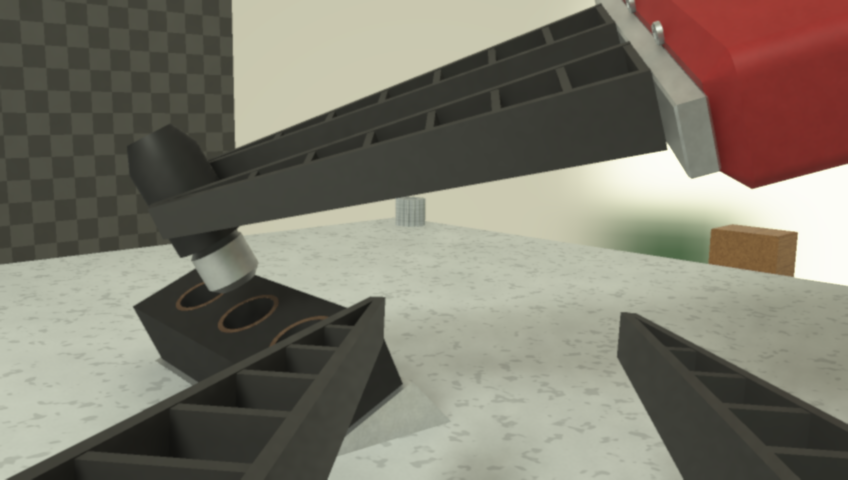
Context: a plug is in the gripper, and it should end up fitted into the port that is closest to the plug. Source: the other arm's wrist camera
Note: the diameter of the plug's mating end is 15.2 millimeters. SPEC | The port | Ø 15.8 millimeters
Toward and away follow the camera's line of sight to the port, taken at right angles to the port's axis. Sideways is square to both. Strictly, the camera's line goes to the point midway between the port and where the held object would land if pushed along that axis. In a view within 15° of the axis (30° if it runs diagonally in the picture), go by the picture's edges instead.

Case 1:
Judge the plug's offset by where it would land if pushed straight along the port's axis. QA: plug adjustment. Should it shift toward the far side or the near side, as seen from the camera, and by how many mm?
Far side, 6.5 mm
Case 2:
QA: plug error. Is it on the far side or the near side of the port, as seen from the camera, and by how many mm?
Near side, 6.5 mm
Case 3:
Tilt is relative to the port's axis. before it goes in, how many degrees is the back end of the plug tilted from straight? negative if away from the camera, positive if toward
-10.5°
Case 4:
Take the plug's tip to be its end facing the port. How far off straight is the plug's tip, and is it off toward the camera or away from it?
10.5°, toward the camera
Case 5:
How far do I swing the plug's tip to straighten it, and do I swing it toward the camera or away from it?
10.5°, away from the camera
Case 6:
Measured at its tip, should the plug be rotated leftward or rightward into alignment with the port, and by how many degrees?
Leftward, 4.7°
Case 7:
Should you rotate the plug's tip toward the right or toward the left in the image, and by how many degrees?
Toward the left, 4.7°
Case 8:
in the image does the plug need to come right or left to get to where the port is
left
